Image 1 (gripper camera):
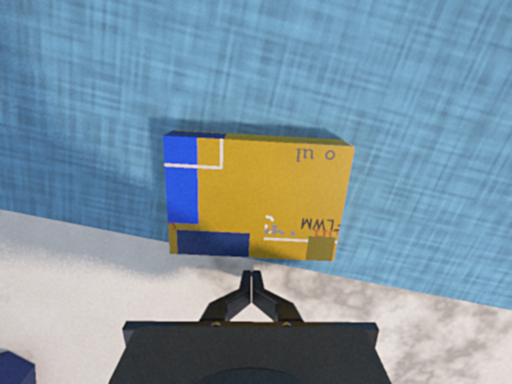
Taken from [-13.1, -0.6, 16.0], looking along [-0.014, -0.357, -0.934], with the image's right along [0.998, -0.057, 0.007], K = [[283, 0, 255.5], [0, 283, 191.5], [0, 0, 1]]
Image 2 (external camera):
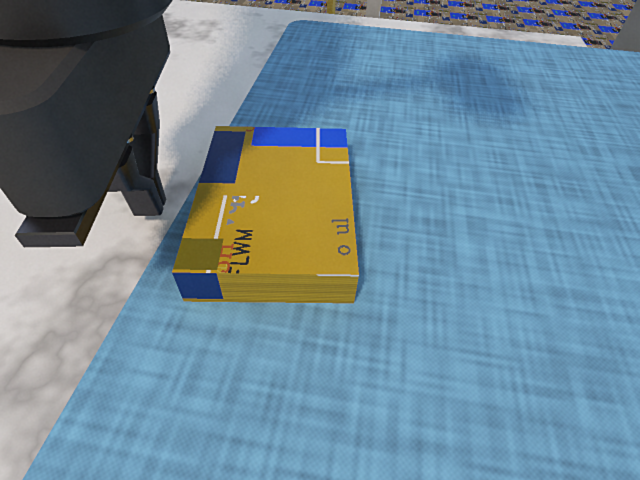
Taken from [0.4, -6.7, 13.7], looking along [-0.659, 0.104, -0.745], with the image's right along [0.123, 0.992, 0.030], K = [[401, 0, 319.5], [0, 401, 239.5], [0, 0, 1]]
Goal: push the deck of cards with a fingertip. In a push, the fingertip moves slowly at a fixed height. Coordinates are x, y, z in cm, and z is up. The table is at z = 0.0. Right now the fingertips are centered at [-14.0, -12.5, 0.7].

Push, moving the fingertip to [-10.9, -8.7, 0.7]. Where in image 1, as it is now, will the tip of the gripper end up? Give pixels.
[298, 224]

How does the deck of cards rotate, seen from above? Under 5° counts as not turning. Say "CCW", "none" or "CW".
CCW

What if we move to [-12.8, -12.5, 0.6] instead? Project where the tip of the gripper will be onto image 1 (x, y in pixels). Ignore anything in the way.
[268, 276]

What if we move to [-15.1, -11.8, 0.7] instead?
[233, 270]

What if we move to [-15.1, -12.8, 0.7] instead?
[235, 282]

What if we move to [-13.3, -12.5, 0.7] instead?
[261, 277]
